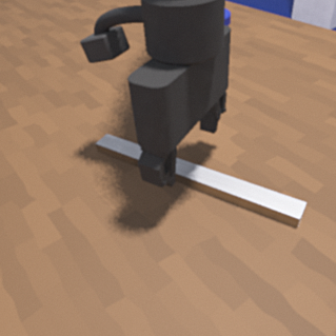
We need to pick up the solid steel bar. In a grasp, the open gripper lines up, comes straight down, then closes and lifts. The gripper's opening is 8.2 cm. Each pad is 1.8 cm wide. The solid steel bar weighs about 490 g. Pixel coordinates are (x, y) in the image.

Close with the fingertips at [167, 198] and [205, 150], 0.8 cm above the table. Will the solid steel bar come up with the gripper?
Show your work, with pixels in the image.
Way in: clear.
The fingers overlap it by 0.4 cm from their tips.
Width at the pads: 2.0 cm
Once gripped, the pads press on it head-on.
Weight: about 490 g
Center of mass: [188, 173], 0.0 cm horizontally from the middle of where it's gripped
The pads can hold that.
Answer: Yes
